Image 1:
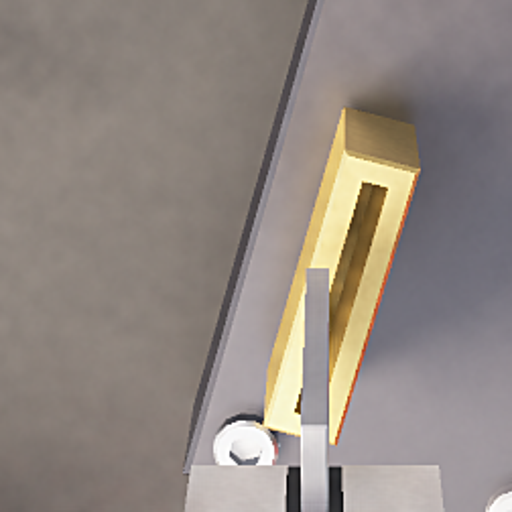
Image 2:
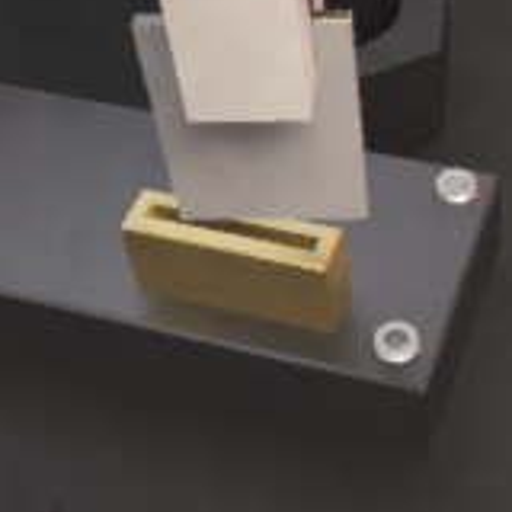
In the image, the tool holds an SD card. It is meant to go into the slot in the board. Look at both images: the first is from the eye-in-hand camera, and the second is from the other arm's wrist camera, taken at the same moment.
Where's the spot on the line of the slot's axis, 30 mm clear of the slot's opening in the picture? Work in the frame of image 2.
(193, 52)
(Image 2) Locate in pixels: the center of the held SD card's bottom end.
(275, 214)
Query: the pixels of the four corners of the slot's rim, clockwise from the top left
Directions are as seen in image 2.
(150, 202), (321, 237), (314, 252), (143, 216)
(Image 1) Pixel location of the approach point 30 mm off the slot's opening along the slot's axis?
(341, 450)
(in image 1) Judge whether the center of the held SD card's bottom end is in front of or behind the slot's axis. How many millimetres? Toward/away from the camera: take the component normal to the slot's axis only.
behind, 6.7 mm
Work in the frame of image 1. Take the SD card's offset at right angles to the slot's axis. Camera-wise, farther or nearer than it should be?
Farther
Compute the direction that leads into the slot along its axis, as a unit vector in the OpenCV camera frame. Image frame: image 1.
[0.00, -0.23, 0.97]
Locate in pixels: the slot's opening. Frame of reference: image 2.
(230, 226)
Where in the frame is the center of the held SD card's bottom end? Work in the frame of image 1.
(317, 388)
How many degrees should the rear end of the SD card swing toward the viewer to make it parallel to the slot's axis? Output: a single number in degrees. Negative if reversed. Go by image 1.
0
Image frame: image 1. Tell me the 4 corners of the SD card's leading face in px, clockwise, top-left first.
(306, 267), (329, 267), (329, 505), (307, 505)
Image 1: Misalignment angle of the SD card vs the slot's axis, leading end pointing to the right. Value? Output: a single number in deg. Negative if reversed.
0
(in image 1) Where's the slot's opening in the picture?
(340, 302)
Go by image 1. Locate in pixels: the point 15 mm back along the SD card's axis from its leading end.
(316, 464)
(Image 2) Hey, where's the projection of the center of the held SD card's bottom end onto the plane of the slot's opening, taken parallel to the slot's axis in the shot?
(279, 238)
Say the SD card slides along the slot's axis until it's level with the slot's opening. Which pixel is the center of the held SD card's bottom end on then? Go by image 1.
(318, 366)
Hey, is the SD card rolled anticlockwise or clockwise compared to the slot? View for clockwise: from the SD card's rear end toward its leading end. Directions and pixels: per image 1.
anticlockwise
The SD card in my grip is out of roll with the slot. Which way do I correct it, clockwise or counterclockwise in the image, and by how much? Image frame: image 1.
Clockwise, by 16°.
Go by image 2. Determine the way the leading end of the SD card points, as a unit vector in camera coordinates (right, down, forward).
[0.07, 0.65, 0.76]
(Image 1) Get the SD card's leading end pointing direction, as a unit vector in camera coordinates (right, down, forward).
[0.00, -0.23, 0.97]
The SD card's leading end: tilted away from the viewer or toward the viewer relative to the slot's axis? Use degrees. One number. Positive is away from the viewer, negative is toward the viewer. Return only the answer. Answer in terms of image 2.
0
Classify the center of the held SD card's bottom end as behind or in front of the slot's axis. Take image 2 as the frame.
in front
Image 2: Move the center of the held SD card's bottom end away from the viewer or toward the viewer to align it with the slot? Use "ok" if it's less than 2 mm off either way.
away
